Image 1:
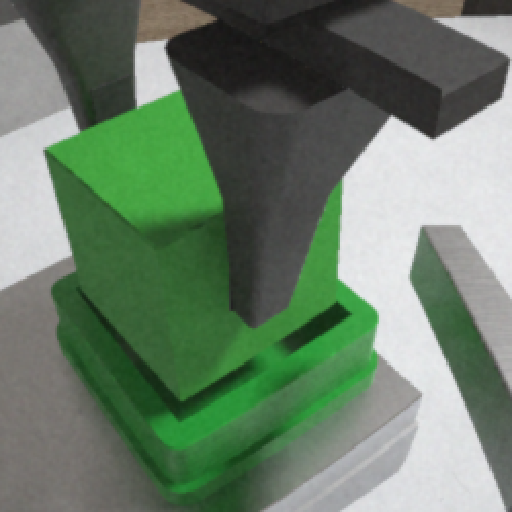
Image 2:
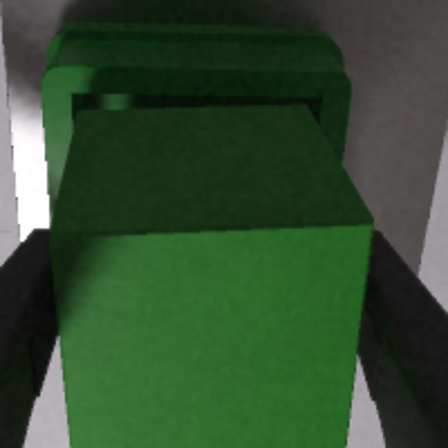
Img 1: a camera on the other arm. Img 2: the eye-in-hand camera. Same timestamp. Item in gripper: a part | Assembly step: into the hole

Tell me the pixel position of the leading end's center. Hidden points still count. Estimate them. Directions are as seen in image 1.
(204, 298)
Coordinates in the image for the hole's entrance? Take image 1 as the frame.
(209, 301)
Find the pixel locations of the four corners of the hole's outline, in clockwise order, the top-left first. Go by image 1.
(74, 288), (230, 209), (353, 314), (179, 422)
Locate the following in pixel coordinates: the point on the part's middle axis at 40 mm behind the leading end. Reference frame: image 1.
(187, 154)
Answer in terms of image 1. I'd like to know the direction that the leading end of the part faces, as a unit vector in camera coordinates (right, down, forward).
[0.16, 0.76, 0.63]
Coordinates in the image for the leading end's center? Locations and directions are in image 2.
(193, 204)
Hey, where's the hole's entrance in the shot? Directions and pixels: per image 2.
(194, 204)
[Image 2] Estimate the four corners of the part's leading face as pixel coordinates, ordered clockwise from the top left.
(81, 111), (302, 105), (290, 284), (94, 294)
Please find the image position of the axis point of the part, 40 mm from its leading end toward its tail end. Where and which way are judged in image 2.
(212, 346)
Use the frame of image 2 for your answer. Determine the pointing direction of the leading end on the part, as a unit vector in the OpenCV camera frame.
[-0.09, -0.38, 0.92]
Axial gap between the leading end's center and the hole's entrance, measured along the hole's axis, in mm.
2.3 mm
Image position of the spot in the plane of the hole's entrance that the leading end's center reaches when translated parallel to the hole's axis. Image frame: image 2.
(193, 199)
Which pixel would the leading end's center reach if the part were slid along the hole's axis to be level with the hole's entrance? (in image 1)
(205, 304)
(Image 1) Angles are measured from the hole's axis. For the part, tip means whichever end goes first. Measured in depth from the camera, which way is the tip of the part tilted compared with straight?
Toward the camera
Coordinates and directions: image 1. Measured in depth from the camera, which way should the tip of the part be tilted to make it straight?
Away from the camera
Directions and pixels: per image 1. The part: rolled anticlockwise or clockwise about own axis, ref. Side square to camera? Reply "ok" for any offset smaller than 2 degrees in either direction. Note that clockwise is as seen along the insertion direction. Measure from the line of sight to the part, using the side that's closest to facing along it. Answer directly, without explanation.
Anticlockwise
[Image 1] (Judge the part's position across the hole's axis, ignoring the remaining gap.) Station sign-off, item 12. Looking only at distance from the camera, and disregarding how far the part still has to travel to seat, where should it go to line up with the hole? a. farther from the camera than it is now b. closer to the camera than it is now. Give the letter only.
a
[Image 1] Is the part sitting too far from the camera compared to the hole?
No
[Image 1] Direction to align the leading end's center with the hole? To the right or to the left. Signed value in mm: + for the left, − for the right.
-1.0
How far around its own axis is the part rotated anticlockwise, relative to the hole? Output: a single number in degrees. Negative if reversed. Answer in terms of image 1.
2
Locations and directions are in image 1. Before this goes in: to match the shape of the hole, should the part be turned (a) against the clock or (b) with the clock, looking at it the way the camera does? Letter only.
b
